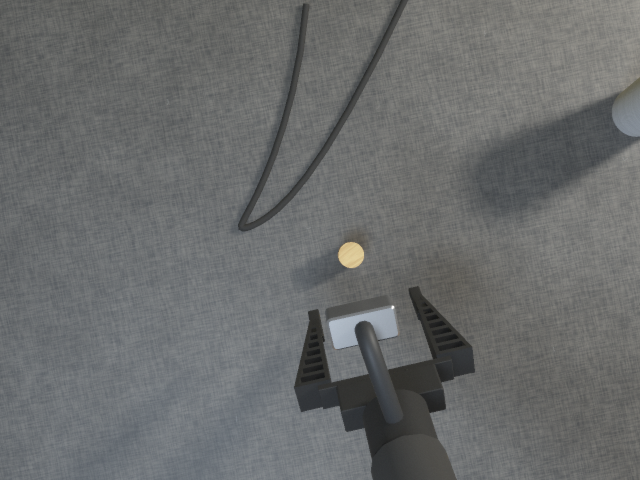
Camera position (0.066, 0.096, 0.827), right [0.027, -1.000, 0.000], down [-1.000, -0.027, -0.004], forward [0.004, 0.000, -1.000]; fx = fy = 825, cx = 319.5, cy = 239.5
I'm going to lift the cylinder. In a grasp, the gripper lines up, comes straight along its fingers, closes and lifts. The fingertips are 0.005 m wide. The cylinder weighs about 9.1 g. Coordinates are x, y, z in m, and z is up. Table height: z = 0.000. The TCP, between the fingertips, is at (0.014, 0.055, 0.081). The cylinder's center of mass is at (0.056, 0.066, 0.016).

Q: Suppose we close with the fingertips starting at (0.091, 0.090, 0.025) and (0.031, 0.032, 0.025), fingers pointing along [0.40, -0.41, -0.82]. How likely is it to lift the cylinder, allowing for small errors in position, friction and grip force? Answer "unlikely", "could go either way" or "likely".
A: likely
